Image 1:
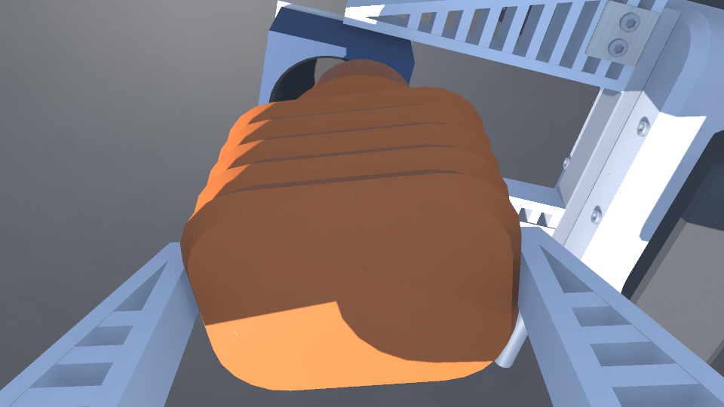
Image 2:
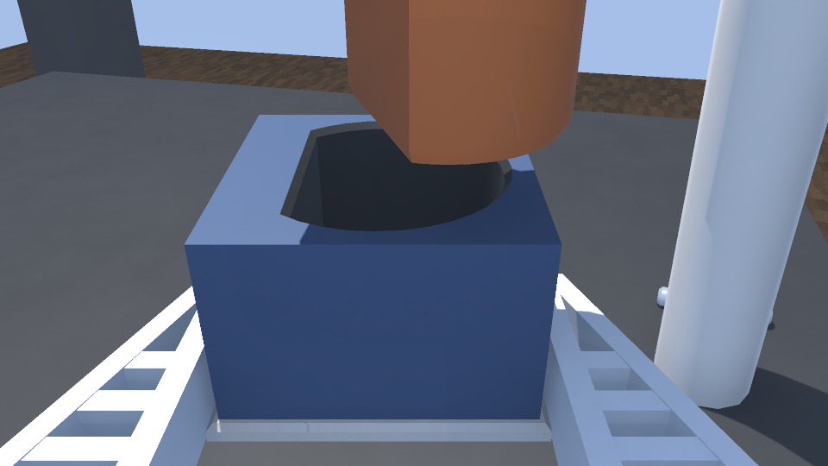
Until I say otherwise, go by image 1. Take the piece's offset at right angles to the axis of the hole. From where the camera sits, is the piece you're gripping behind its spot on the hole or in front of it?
In front
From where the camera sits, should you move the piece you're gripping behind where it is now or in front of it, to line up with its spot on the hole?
Behind
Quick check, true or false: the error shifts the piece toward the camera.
True
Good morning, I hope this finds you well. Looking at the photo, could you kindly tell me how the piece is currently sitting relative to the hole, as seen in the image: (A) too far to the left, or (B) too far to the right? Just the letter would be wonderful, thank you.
B
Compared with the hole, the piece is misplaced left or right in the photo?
Right
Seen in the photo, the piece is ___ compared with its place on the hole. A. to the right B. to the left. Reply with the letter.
A
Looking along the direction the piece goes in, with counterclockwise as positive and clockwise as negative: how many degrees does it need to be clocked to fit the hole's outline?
-19.3°
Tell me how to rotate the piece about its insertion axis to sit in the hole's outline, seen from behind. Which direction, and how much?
Clockwise, 19.3 degrees
